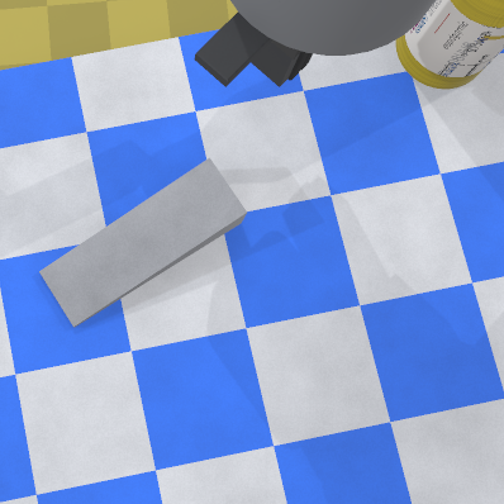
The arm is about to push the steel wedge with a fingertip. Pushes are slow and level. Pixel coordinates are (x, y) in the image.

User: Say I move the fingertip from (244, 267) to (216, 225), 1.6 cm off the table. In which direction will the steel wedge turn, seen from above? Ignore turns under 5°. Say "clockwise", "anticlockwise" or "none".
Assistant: anticlockwise
